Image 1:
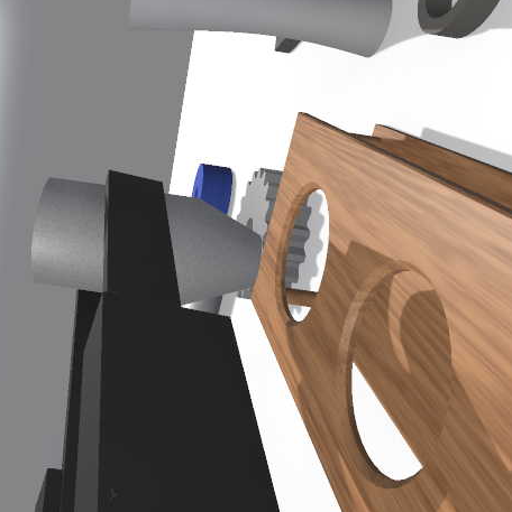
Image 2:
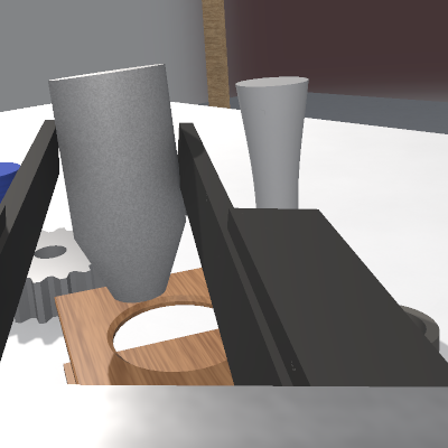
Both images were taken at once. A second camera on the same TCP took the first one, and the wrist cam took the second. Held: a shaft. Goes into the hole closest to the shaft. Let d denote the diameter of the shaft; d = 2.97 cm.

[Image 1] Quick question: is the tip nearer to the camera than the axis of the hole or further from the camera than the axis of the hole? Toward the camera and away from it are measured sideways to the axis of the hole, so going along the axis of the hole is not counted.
Further

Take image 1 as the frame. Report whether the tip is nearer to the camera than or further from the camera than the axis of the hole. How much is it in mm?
11.4 mm further

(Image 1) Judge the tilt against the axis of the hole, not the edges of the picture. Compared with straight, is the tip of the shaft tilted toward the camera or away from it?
The tip is tilted 4.6° toward the camera.

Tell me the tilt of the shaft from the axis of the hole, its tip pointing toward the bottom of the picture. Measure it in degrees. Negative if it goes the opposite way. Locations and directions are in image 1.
-0.4
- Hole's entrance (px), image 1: (298, 254)
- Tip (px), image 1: (255, 261)
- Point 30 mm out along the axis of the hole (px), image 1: (181, 236)
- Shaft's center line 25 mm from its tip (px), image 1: (164, 247)
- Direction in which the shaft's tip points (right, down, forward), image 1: [0.99, 0.15, -0.07]
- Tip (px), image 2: (139, 290)
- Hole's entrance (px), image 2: (178, 328)
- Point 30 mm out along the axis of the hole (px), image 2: (168, 218)
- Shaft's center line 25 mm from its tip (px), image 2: (125, 200)
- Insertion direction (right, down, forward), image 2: [0.09, 0.97, 0.21]
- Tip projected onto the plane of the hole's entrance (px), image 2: (142, 316)
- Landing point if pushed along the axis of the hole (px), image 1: (282, 265)

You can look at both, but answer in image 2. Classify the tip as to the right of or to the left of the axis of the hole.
Left

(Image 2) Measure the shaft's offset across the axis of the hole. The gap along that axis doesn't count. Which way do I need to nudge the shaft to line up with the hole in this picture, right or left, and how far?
Right, 9.2 mm
